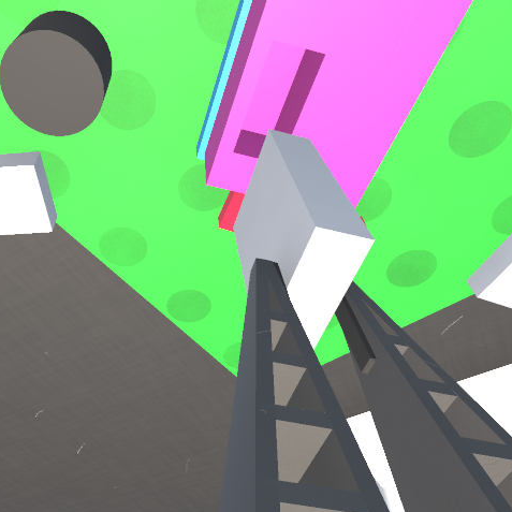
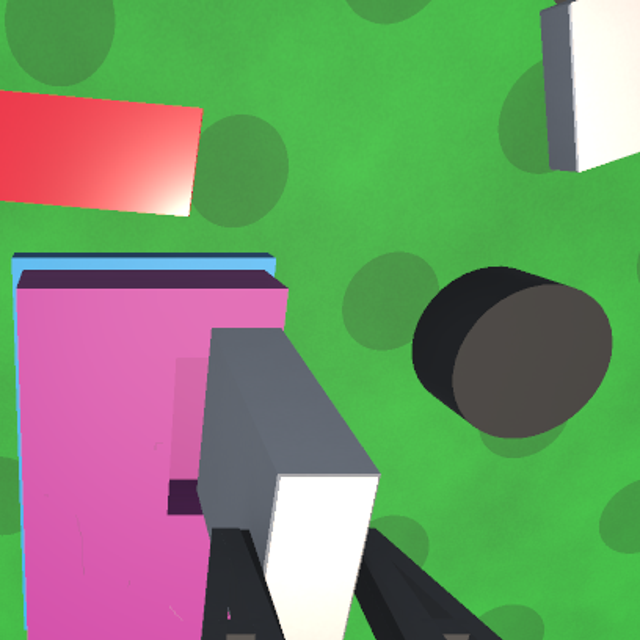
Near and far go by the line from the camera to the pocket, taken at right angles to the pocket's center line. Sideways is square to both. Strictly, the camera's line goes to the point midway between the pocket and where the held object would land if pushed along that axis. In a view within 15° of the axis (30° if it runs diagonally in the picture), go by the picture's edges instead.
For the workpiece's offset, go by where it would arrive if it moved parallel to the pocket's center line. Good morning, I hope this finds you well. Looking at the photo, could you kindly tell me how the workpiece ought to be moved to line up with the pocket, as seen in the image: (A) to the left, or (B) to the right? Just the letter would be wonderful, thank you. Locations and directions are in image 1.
B

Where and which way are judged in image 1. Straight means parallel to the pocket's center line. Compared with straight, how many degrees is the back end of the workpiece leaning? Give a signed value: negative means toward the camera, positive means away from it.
-4°

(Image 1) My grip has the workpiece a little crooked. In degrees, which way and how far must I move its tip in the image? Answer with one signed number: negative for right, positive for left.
-3°

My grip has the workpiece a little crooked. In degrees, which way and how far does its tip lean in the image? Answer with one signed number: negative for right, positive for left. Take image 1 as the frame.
3°

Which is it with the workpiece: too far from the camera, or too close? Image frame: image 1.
Too far from the camera, 14 mm.

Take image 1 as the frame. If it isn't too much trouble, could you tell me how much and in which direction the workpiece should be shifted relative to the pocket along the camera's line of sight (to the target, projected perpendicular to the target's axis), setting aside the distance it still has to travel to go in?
14 mm toward the camera

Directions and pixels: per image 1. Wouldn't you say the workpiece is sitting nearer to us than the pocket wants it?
No
